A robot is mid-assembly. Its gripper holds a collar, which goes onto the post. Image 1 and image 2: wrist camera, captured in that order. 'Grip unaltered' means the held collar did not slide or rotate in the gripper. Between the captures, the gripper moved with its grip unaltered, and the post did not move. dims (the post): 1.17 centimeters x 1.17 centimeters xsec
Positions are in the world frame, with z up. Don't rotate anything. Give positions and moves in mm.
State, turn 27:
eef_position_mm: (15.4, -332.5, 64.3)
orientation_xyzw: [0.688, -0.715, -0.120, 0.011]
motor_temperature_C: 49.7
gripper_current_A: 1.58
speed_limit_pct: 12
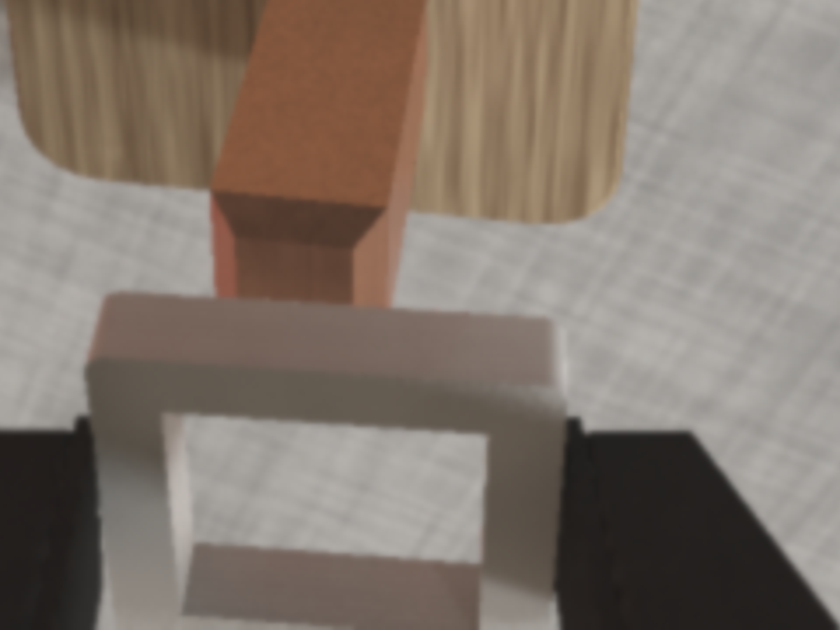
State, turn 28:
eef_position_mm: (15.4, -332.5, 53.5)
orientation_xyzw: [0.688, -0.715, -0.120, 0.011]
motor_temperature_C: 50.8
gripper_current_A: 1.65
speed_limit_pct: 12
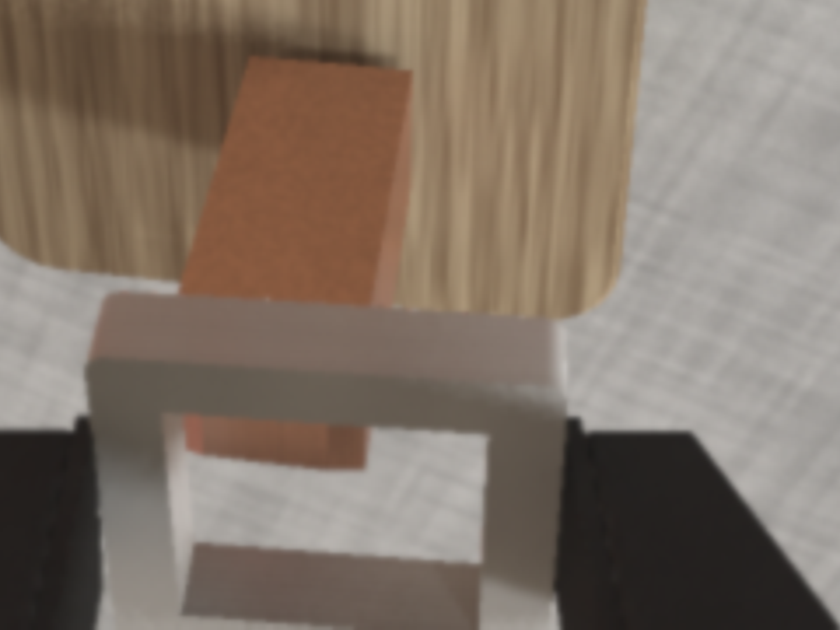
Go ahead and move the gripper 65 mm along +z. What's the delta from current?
(0.0, 0.0, 65.0)
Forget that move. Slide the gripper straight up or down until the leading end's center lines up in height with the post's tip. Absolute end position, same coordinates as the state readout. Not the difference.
(15.4, -332.5, 52.3)
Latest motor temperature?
50.8 C
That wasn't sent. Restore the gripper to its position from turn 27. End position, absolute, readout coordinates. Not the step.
(15.4, -332.5, 64.3)
